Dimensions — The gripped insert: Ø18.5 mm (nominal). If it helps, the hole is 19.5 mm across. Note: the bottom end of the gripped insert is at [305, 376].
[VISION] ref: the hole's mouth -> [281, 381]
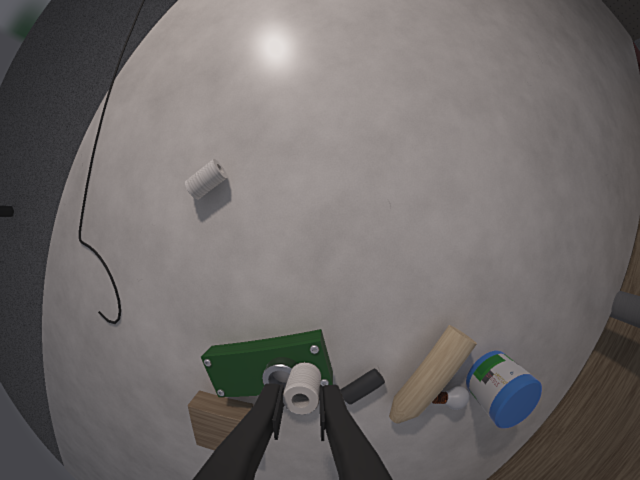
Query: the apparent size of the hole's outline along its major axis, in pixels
27

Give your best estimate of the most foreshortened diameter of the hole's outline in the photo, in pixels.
20

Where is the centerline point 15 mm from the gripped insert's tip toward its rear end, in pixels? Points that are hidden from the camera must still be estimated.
[303, 387]

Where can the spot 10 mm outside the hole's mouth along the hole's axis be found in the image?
[278, 389]

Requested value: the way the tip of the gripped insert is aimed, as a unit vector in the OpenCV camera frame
[0.03, 0.07, 1.00]

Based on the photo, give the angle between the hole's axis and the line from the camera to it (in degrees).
37

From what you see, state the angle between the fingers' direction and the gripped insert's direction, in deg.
4

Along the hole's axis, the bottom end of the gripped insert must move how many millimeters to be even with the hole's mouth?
23 mm

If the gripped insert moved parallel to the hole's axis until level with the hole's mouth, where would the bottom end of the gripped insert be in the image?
[308, 358]

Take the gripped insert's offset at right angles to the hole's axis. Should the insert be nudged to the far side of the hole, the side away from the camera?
Yes

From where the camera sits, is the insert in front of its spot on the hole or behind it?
in front

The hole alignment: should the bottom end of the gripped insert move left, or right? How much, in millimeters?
14 mm left

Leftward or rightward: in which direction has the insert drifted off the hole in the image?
Rightward

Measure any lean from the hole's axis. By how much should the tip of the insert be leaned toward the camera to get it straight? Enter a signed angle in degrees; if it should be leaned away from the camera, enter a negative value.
7°

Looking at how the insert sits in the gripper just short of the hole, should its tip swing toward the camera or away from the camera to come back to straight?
Its tip should swing 7° toward the camera.

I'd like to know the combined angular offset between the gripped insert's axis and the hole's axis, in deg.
7
